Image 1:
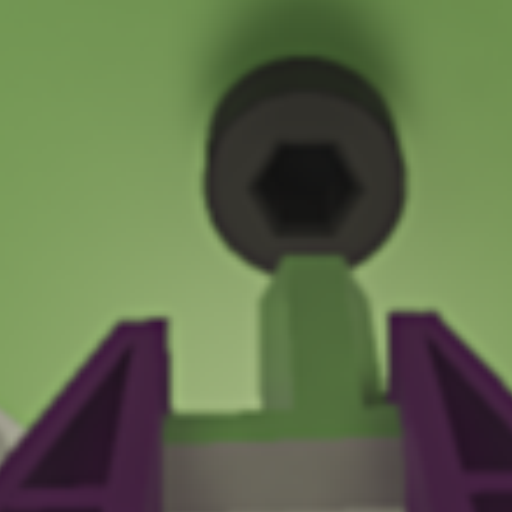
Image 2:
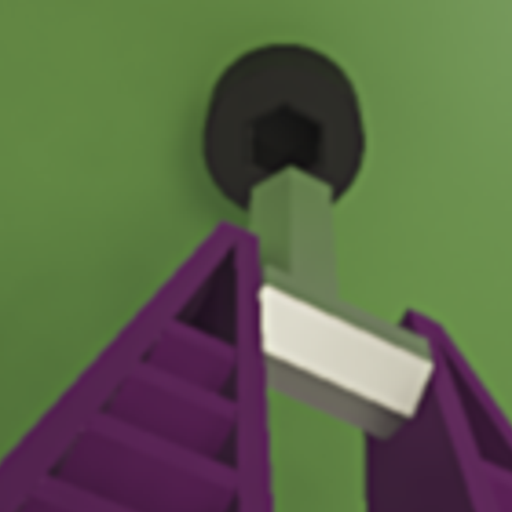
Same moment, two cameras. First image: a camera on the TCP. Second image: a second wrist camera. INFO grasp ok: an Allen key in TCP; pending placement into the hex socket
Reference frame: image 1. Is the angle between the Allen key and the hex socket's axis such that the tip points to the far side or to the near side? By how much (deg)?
0 degrees
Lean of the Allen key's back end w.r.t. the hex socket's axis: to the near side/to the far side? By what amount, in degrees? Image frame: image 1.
0 degrees
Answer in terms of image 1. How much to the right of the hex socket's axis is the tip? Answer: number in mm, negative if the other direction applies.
0
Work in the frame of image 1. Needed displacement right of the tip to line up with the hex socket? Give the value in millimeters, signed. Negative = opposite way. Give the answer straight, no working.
0
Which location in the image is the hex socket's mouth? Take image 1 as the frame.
[306, 187]
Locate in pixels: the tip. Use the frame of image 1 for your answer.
[313, 298]
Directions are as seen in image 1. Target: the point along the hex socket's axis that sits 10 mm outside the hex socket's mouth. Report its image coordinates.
[309, 224]
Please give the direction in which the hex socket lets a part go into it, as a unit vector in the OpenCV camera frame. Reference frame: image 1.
[-0.09, -0.33, 0.94]
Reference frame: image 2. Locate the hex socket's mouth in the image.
[284, 146]
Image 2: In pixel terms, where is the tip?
[292, 206]
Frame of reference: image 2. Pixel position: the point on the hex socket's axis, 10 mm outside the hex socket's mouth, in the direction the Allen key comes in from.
[284, 173]
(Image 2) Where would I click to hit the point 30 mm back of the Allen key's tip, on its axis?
[292, 332]
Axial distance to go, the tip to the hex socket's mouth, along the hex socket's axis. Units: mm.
24 mm
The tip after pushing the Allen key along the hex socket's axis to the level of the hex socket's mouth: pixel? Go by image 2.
[291, 136]
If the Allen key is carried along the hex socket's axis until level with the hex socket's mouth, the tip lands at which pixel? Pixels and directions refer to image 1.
[304, 202]
